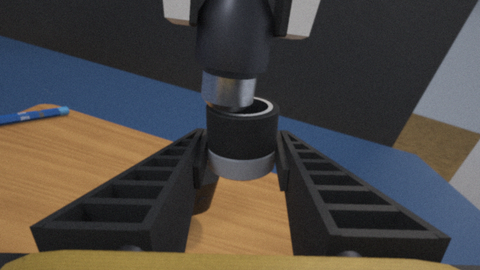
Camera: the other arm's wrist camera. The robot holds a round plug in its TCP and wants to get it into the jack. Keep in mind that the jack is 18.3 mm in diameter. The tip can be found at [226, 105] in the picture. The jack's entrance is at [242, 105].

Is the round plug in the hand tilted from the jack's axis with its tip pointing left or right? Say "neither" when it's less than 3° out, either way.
Left

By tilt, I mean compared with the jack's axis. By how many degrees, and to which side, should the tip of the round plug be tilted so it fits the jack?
7° to the right

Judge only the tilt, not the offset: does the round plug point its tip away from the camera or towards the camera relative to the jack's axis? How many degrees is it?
Towards, 1°

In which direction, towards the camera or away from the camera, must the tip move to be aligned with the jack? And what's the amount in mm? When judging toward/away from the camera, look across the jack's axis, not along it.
Away, 3.6 mm

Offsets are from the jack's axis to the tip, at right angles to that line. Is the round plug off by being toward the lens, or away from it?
Toward the lens, 3.6 mm.

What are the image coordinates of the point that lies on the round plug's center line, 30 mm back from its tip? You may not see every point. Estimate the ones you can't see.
[237, 9]

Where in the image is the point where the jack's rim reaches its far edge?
[242, 97]

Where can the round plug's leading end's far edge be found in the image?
[226, 100]

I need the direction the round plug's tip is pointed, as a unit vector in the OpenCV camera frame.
[-0.13, 0.88, 0.45]

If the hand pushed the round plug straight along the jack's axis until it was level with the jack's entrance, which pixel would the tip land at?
[226, 108]

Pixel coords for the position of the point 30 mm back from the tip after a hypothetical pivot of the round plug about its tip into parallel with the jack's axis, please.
[226, 8]

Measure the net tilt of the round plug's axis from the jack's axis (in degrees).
7°
